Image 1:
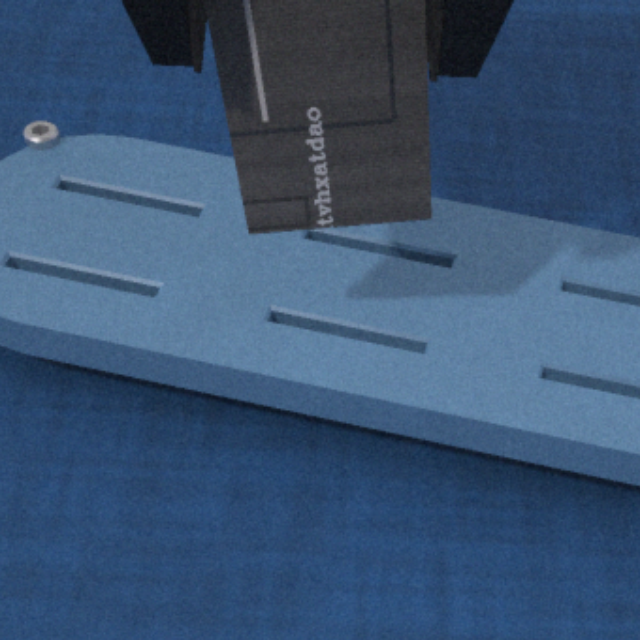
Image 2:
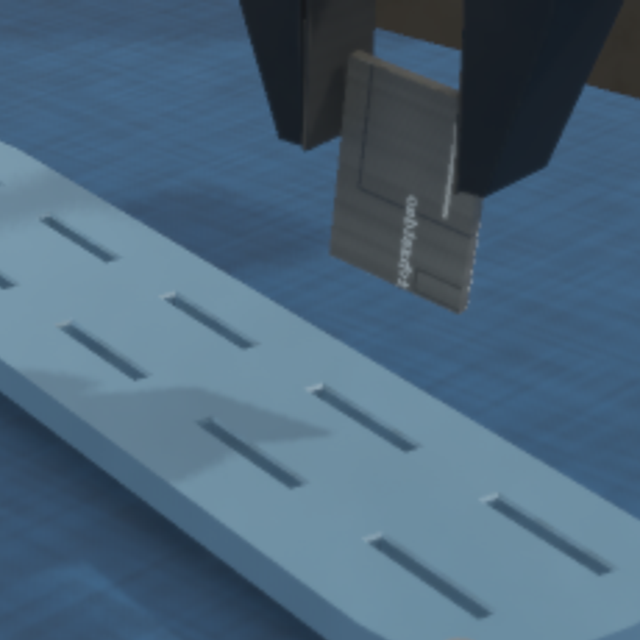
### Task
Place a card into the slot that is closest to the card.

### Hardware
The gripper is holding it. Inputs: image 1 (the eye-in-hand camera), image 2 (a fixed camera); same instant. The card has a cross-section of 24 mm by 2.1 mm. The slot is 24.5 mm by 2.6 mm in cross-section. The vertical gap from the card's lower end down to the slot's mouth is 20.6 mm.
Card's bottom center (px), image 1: (340, 223)
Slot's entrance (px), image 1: (347, 329)
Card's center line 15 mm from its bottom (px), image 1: (326, 102)
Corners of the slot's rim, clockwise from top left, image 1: (271, 307), (427, 340), (424, 351), (266, 318)
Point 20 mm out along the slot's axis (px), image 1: (349, 206)
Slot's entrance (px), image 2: (362, 416)
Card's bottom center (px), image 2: (396, 282)
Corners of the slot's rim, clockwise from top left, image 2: (308, 389), (322, 384), (419, 445), (405, 450)
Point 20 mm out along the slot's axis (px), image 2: (369, 293)
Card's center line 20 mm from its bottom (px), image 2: (412, 158)
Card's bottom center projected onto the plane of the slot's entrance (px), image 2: (388, 409)
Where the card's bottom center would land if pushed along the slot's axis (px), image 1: (338, 350)
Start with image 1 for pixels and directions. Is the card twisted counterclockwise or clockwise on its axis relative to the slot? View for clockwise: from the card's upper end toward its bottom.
Counterclockwise
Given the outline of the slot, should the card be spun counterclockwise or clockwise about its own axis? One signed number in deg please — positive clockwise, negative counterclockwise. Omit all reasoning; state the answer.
16
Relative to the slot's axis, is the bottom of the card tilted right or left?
Right
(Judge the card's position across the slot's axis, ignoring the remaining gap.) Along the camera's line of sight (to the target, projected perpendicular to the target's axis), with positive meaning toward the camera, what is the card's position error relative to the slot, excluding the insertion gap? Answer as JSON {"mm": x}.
{"mm": 5}
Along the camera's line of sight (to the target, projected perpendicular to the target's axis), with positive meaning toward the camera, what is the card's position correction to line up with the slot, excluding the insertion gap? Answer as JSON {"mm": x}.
{"mm": -5}
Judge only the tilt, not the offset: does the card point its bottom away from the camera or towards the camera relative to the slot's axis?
Towards
